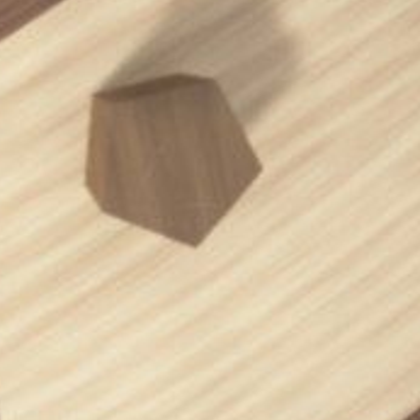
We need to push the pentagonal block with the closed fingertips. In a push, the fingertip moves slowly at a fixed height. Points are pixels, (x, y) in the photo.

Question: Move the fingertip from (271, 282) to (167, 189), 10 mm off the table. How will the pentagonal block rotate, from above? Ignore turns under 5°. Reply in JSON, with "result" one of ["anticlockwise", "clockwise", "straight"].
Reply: {"result": "clockwise"}
